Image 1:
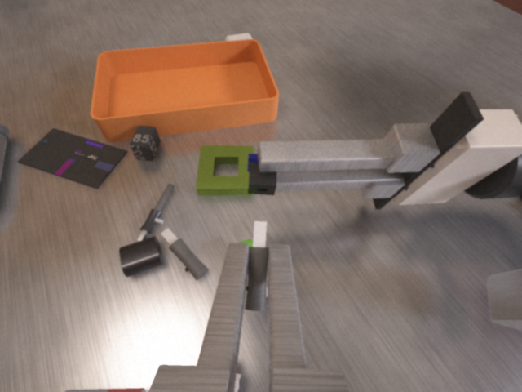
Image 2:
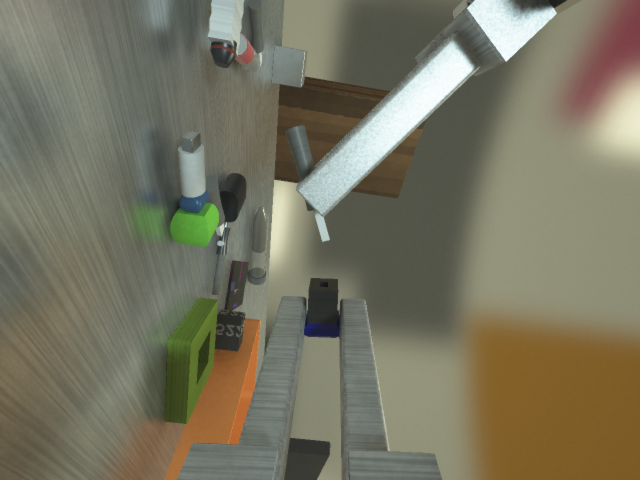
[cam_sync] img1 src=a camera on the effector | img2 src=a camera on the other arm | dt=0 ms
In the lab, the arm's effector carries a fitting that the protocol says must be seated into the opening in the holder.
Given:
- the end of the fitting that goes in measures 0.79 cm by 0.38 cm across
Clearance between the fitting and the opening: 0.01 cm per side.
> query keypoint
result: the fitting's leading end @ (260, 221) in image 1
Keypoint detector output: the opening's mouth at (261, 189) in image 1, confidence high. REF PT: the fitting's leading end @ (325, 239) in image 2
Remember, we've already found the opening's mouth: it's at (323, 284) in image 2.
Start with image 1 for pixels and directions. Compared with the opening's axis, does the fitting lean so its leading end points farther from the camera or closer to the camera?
closer
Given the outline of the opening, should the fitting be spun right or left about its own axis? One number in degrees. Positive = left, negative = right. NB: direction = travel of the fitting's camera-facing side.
-4
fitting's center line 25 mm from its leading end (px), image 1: (258, 261)
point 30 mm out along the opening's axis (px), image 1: (260, 231)
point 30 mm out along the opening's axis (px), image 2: (325, 226)
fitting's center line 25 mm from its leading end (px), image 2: (311, 190)
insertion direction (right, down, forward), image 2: [-0.04, 0.97, 0.22]
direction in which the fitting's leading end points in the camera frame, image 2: [0.26, 0.94, 0.21]
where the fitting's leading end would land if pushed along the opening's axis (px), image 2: (324, 284)
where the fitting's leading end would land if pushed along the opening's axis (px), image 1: (261, 189)
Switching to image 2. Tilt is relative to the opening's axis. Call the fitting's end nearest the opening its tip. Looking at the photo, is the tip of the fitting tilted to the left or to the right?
To the right.
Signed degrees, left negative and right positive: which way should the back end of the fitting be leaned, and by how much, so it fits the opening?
+17°
